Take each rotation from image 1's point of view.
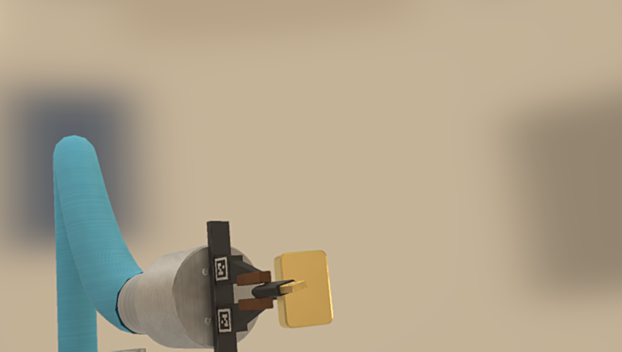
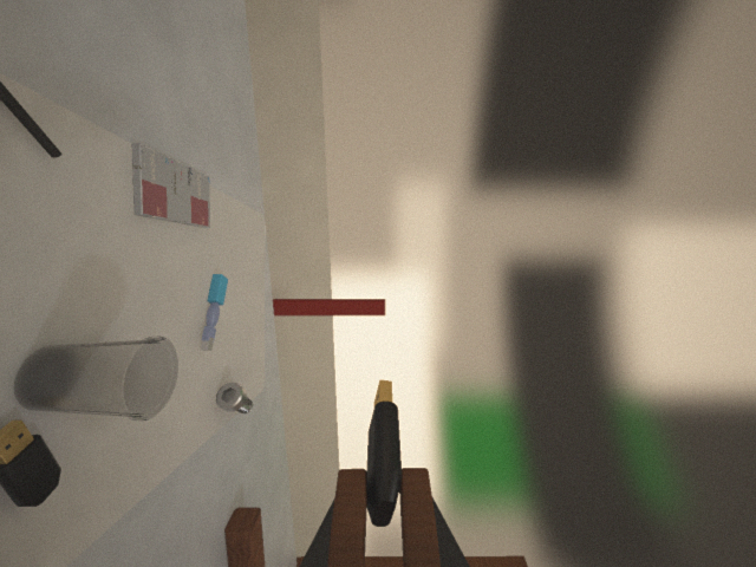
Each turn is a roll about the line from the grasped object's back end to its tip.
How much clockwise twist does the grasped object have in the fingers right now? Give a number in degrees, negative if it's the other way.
-11
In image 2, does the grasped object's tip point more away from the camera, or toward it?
away
